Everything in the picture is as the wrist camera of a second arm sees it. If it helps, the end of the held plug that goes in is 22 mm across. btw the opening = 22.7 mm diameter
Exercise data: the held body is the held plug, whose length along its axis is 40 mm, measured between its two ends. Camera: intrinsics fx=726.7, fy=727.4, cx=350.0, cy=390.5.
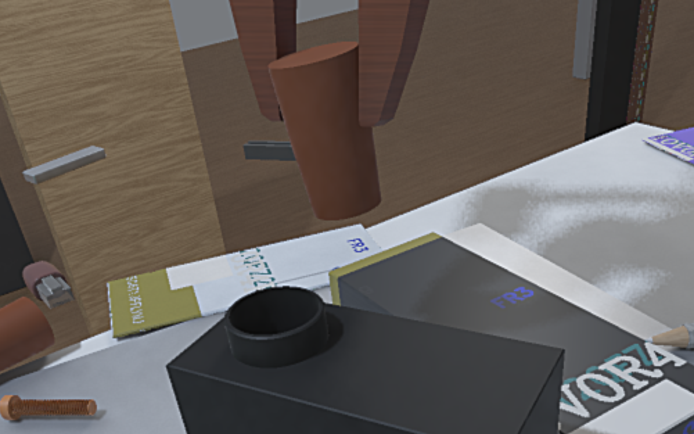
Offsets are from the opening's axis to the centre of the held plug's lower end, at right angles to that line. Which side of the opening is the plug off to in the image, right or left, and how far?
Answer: Right, 23.2 mm
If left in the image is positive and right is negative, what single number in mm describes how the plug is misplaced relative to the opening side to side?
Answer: -23.2 mm
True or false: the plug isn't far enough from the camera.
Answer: False
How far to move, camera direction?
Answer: 34.4 mm toward the camera.
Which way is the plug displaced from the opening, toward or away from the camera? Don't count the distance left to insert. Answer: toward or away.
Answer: away
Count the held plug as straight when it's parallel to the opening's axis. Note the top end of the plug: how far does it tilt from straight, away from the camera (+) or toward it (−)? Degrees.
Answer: 4°
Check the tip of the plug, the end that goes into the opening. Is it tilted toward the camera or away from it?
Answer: Toward the camera
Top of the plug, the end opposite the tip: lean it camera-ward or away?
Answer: Camera-ward
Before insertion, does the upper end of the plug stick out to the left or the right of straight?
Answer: left
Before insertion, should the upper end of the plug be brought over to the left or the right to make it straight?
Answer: right
